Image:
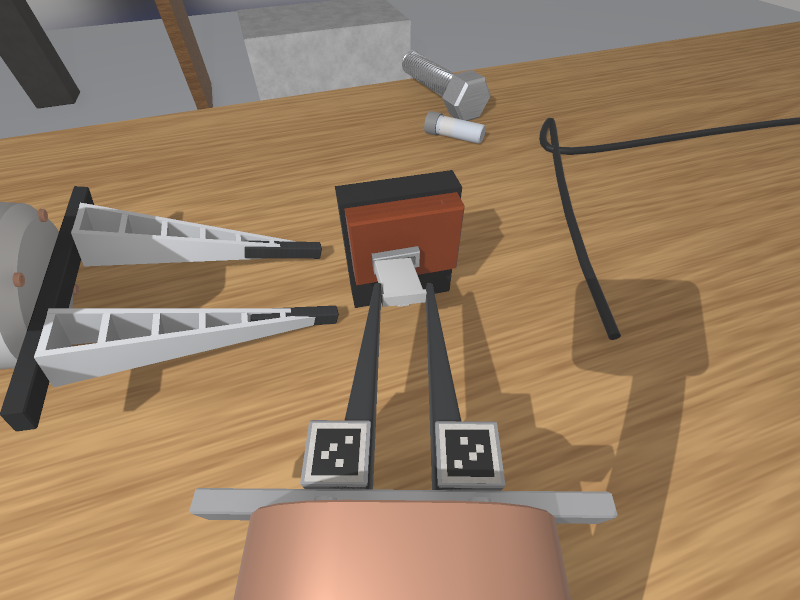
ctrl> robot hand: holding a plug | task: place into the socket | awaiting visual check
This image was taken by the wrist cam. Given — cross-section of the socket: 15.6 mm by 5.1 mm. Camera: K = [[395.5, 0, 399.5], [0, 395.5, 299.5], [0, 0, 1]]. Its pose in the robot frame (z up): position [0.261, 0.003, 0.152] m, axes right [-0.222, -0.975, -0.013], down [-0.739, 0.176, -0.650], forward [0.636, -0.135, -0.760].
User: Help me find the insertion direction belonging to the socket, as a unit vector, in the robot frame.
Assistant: [1.00, 0.00, 0.00]
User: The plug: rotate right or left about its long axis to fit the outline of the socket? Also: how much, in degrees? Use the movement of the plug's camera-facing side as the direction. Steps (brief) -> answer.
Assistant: Across its leading end, its midline runs from x=374, y=264 to x=410, y=261
Matched to the socket, that would run from x=374, y=266 to x=410, y=259
So it's rolled about 7° right
Final answer: left, 7°
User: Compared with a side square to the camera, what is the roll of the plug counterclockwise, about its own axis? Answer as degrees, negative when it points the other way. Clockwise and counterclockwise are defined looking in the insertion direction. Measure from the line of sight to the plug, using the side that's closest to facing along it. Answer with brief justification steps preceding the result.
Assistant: Across its leading end, its midline runs from x=374, y=264 to x=410, y=261
Square to the camera, that would run from x=374, y=268 to x=410, y=257
So it's rolled about 18° clockwise
Final answer: -18
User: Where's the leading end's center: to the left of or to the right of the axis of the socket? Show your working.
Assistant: Leading end at x=392, y=262, socket at x=397, y=263
Gap along the axis ≈ 0.3 mm
Pushed straight in, it lands at x=392, y=262
Its miss has a component of 4.2 px left
Scale that way ≈ 2.46 px/mm
Offset = 4.2 / 2.46 = 1.7 mm
Final answer: left
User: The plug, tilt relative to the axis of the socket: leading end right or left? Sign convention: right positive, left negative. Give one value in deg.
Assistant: -1
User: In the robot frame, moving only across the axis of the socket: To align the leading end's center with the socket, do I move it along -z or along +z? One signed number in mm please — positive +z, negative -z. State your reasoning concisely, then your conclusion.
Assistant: Move right ≈ 1.7 mm, along [0.00, -0.98, 0.19]
Move to the far side ≈ 1.4 mm, along [0.00, -0.19, -0.98]
z: 1.7 × 0.19 + 1.4 × -0.98 = -1.0 mm
Final answer: -1.0
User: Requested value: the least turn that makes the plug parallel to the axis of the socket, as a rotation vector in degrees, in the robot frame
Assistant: [0, -1, -1]
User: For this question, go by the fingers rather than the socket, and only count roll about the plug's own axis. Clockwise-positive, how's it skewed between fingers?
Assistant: +6°
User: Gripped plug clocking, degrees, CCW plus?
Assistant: -6°
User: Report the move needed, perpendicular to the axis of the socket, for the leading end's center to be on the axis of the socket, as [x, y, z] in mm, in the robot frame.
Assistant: [0.0, -1.9, -1.1]
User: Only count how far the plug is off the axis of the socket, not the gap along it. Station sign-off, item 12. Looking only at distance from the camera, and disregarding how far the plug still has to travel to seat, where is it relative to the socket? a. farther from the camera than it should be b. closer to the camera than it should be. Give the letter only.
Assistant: b
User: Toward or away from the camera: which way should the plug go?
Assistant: Away from the camera
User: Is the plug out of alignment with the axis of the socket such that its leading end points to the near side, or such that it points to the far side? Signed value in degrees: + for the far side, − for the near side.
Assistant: 1
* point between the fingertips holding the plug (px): x=403, y=288
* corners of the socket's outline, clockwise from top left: x=377, y=262, x=415, y=255, x=415, y=264, x=378, y=271
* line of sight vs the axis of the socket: 45°
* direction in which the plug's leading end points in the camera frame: [-0.23, -0.73, 0.65]
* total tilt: 1°
